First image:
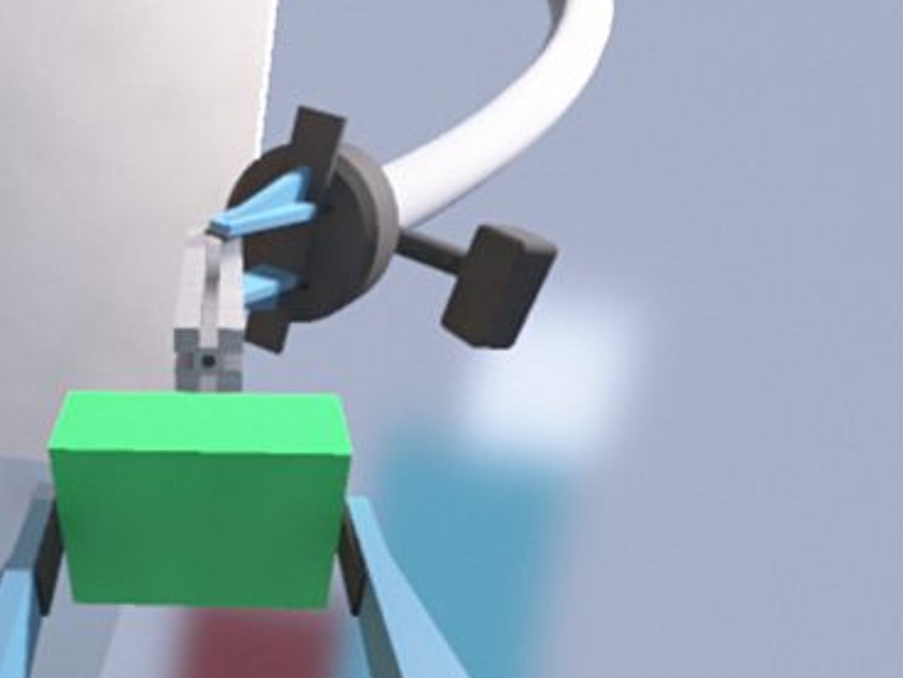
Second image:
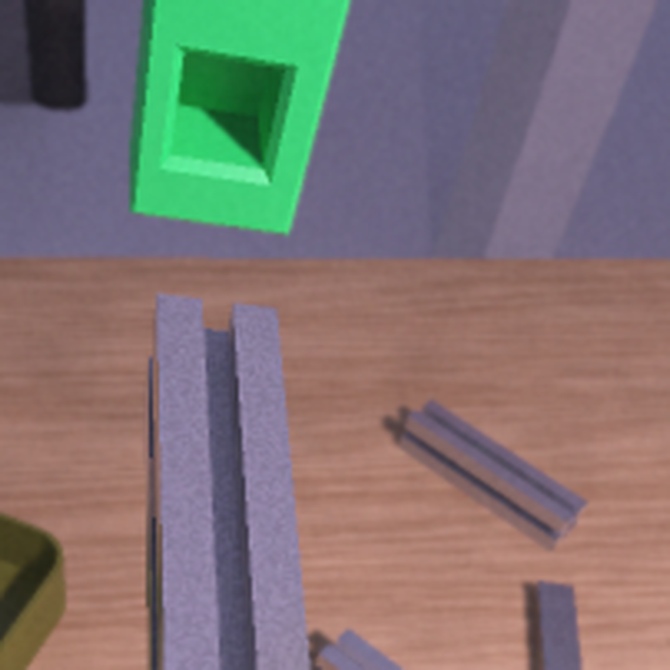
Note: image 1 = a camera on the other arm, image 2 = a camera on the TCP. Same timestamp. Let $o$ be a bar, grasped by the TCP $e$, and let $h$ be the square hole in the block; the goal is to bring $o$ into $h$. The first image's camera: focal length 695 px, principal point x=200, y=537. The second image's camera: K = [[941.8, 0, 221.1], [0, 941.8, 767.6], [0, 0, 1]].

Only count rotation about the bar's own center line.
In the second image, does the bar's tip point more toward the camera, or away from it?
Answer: away
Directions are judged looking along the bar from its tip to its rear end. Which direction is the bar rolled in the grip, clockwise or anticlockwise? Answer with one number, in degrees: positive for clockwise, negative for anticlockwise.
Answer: -11.0
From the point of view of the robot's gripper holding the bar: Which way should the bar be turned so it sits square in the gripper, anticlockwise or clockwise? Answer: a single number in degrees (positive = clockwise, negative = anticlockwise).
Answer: -11.0
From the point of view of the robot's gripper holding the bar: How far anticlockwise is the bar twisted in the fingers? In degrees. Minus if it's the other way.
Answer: -11.0
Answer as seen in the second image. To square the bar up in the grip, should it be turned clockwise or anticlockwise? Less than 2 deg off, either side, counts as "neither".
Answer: anticlockwise
